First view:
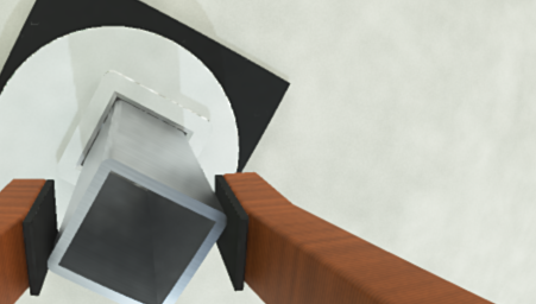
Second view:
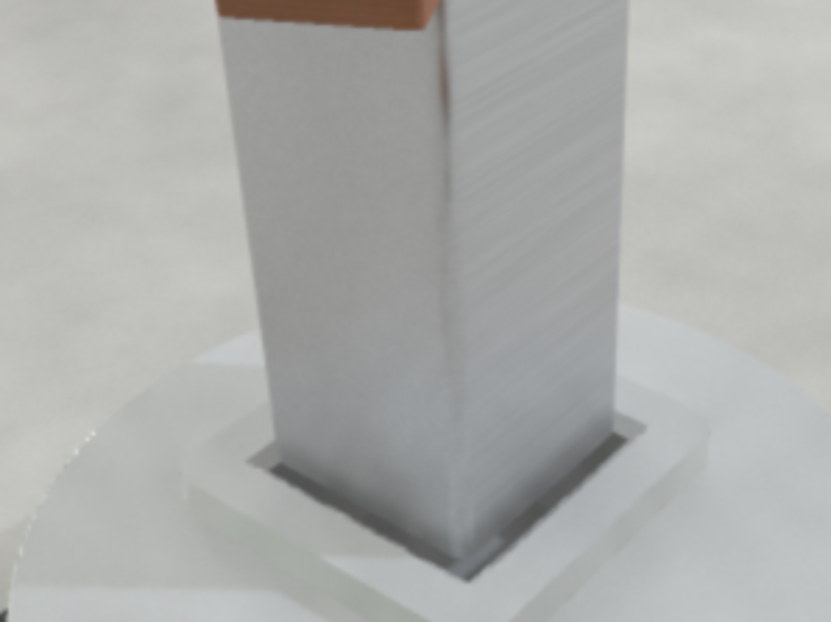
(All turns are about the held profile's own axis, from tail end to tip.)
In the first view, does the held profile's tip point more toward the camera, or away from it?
Away
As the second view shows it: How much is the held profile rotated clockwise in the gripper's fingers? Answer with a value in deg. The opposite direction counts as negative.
29
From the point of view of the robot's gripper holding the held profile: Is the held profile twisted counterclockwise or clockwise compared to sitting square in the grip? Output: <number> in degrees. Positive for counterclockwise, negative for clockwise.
-29
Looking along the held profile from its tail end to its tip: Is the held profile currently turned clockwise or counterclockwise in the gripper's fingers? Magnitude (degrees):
Clockwise, 29 degrees
